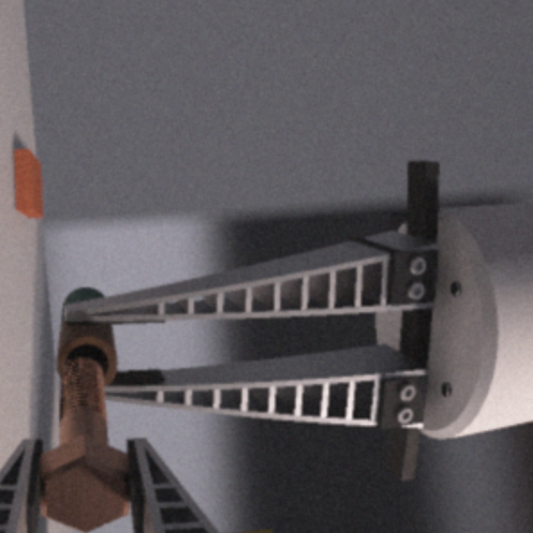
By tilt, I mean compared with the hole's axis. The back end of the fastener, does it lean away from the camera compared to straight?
Yes

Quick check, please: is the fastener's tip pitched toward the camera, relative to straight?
Yes

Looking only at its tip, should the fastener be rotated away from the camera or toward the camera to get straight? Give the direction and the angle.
Away from the camera, 9°

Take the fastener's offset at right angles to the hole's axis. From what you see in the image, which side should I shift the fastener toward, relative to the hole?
The right
